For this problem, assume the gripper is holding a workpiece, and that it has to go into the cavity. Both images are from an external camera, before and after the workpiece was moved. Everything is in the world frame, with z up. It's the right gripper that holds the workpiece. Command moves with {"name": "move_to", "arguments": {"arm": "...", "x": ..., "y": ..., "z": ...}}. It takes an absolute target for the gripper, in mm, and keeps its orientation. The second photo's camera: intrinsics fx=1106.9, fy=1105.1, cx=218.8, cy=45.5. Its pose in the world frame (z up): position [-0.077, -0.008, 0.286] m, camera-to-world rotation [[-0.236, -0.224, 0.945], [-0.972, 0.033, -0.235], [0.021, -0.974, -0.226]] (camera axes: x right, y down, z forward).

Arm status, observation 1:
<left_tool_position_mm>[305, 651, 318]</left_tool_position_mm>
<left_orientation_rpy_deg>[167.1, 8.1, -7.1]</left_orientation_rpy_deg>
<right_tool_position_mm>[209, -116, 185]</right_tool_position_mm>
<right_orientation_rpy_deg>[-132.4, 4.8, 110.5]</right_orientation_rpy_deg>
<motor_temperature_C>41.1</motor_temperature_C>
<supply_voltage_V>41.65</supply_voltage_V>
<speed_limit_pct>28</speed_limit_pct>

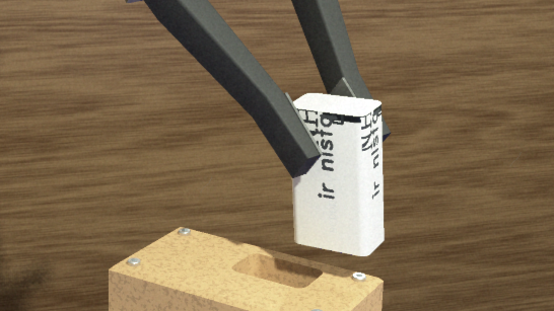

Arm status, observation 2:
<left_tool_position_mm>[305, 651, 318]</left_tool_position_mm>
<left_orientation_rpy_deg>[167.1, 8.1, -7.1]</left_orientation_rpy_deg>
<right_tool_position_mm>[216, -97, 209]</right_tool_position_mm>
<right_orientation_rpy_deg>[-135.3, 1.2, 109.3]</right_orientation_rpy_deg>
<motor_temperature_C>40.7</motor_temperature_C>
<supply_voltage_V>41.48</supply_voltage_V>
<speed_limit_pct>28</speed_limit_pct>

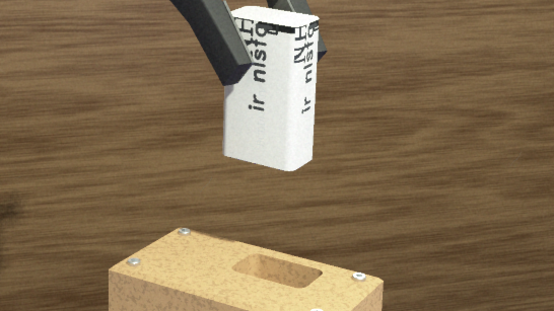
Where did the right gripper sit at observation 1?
[209, -116, 185]
